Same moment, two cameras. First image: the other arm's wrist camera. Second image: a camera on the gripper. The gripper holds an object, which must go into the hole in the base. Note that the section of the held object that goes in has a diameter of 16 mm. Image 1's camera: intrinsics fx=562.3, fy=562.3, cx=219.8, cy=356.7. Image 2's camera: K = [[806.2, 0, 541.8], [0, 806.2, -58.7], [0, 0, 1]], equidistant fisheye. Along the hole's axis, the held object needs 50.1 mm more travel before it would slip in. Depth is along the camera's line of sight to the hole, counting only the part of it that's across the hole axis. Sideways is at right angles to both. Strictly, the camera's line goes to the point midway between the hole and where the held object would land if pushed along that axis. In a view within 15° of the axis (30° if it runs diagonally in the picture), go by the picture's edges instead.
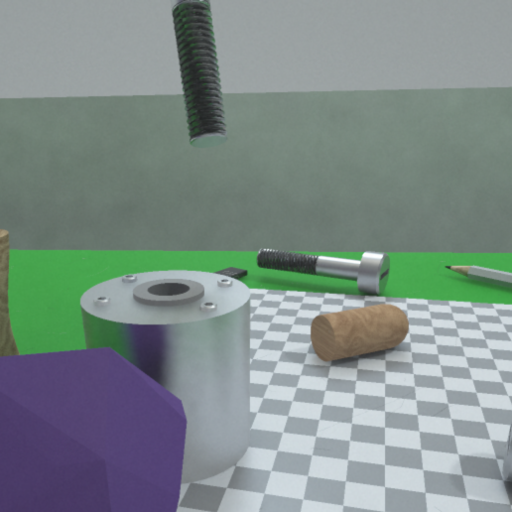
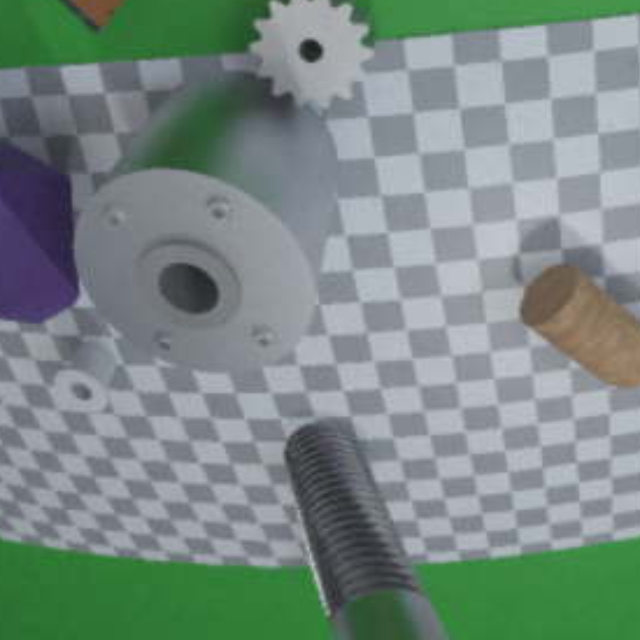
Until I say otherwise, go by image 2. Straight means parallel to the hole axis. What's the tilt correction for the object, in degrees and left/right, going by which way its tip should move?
11° right
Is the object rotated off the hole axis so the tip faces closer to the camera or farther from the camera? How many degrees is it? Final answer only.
farther, 18°
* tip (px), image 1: [209, 142]
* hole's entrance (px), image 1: [168, 289]
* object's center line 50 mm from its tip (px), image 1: [191, 13]
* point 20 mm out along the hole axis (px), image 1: [165, 237]
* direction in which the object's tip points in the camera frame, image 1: [0.13, 0.99, 0.08]
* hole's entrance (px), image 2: [188, 289]
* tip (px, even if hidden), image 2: [321, 450]
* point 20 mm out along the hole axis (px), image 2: [168, 338]
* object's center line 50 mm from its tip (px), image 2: [381, 619]
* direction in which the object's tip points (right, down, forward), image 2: [-0.40, 0.02, 0.92]
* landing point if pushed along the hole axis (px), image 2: [340, 304]
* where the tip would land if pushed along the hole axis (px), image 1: [212, 263]
